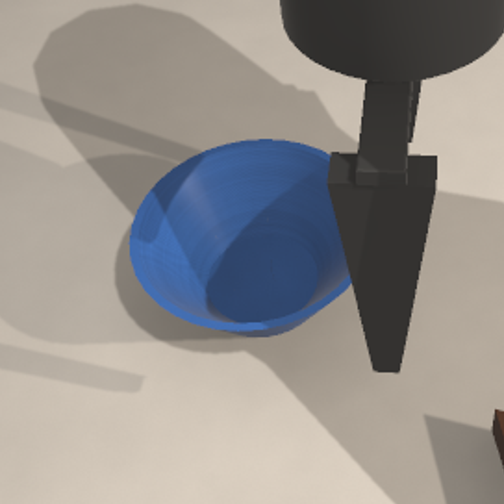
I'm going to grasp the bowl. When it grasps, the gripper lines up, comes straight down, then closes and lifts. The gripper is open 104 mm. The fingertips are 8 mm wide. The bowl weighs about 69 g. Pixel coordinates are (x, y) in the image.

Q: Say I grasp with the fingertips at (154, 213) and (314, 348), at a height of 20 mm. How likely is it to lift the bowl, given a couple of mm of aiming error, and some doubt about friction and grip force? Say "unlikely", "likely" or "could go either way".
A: likely
